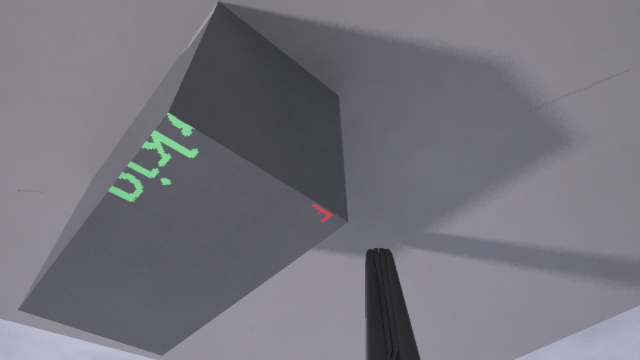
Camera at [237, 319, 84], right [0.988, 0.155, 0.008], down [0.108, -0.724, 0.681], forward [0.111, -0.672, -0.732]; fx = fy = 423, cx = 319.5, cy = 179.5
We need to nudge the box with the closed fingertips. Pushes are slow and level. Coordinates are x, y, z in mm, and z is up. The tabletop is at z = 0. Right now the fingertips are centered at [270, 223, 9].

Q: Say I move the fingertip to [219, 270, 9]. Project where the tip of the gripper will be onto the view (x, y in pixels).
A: [192, 95]

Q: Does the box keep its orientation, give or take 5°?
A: No
